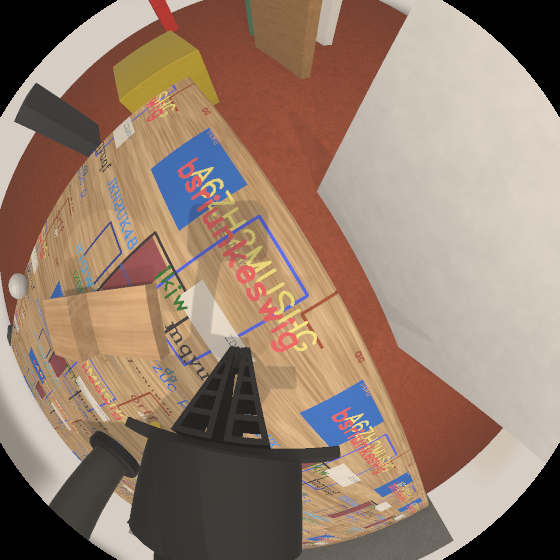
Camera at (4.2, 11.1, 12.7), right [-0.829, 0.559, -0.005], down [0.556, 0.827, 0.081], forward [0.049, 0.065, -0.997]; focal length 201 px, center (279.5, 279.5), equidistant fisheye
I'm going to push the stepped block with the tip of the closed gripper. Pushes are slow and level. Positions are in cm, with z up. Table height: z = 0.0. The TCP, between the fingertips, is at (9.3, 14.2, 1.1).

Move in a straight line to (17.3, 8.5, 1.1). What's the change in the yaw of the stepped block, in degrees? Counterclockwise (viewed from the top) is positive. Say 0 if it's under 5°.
0

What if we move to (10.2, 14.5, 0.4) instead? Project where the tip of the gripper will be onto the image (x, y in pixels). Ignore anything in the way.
(235, 355)

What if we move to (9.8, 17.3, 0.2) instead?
(265, 381)

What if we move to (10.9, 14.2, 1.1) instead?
(222, 361)

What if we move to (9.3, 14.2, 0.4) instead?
(243, 346)

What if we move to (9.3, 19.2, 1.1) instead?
(284, 402)
